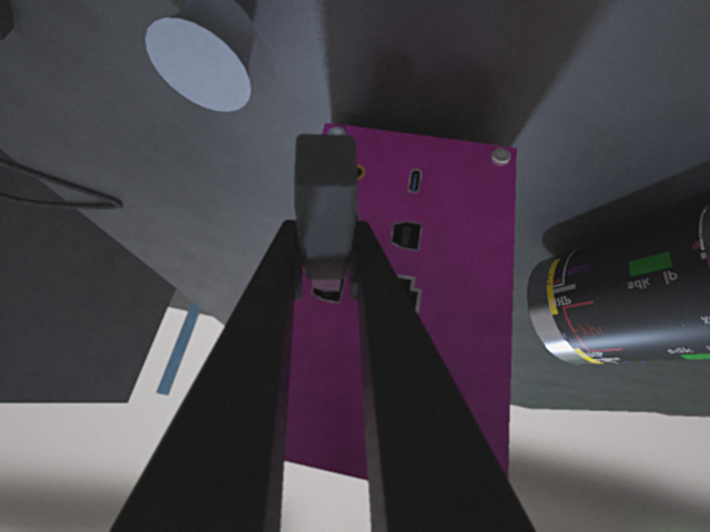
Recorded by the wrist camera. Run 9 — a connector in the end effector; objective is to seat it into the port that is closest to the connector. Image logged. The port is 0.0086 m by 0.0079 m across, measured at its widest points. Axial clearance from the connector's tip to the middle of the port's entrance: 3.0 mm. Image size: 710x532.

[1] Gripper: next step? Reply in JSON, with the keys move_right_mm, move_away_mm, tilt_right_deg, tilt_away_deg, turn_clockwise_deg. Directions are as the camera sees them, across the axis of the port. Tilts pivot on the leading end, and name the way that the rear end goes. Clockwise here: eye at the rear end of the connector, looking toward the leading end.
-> {"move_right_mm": 0.0, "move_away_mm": -1.3, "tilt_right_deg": -5, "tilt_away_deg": 3, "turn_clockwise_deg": 13}

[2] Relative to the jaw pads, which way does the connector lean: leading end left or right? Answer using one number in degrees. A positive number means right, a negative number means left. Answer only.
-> 0
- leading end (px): (326, 277)
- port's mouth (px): (328, 285)
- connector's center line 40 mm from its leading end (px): (326, 197)
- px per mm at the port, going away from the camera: 3.3
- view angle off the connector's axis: 20°
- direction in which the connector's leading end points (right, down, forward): [-0.08, 0.37, 0.93]
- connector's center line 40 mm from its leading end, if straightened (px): (301, 193)
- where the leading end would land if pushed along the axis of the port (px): (327, 281)
